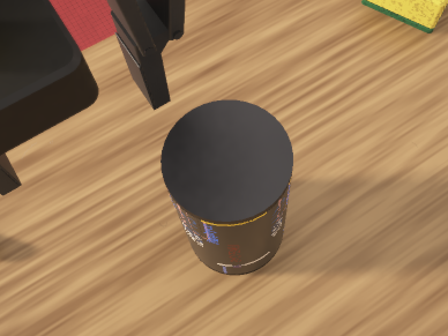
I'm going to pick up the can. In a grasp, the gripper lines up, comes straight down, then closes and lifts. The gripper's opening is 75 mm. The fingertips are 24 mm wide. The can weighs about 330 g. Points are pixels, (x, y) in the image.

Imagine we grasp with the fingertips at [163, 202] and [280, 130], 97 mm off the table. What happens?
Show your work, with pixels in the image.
Way in: clear.
The fingers overlap it by 25 mm from their tips.
Width at the pads: 65 mm
Once gripped, the pads press on it head-on.
Weight: about 330 g
Center of mass: [232, 198], 7 mm horizontally from the middle of where it's gripped
The pads can hold that.
Answer: It's held firmly, and lifts cleanly.
